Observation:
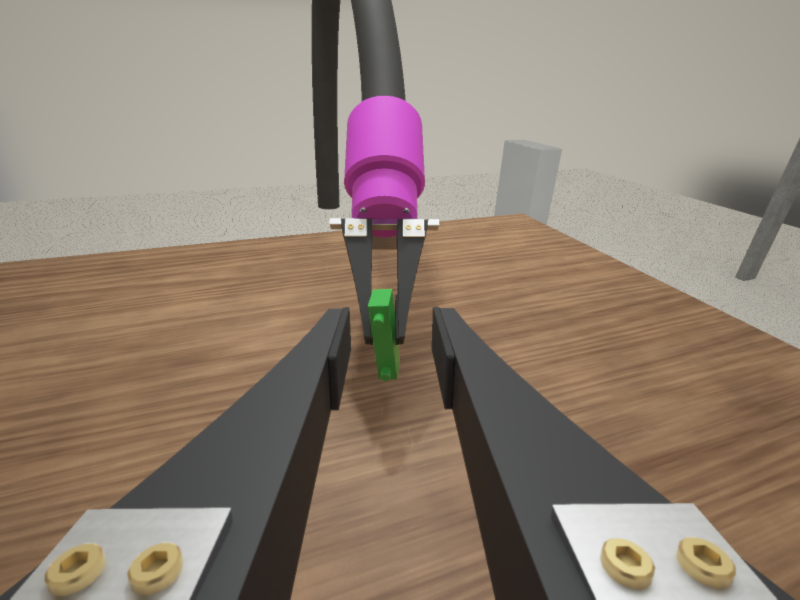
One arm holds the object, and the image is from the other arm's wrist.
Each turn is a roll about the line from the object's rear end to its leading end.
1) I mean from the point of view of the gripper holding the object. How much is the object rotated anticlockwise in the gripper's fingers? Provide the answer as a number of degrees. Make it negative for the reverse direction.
-7
